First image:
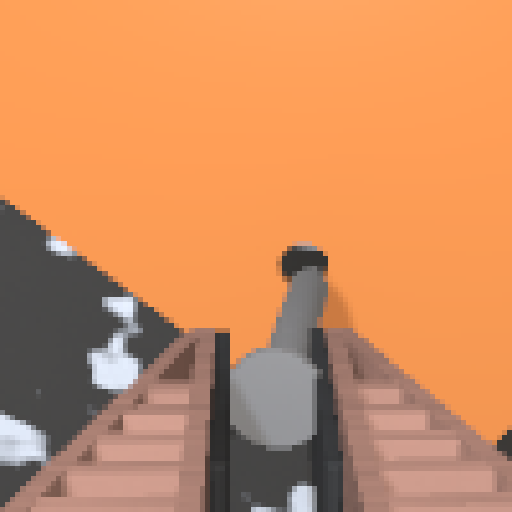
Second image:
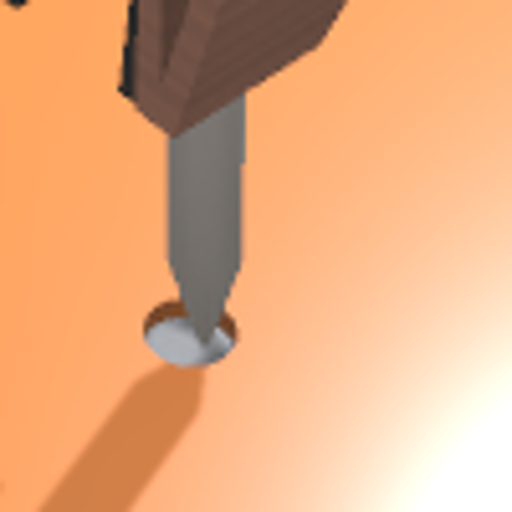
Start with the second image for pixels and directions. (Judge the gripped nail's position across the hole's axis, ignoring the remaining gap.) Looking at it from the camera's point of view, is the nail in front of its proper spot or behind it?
front

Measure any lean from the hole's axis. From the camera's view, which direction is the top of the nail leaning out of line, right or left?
Left

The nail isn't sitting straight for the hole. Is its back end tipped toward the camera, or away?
Away

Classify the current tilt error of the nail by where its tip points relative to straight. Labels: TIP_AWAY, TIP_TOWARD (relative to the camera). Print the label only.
TIP_TOWARD

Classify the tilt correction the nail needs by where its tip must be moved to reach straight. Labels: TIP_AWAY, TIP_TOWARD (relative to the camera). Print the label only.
TIP_AWAY

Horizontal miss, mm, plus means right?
0.9 mm

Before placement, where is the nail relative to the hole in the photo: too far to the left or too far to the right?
It's too far to the right.

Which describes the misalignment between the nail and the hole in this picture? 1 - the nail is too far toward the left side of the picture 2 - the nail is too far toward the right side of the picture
2
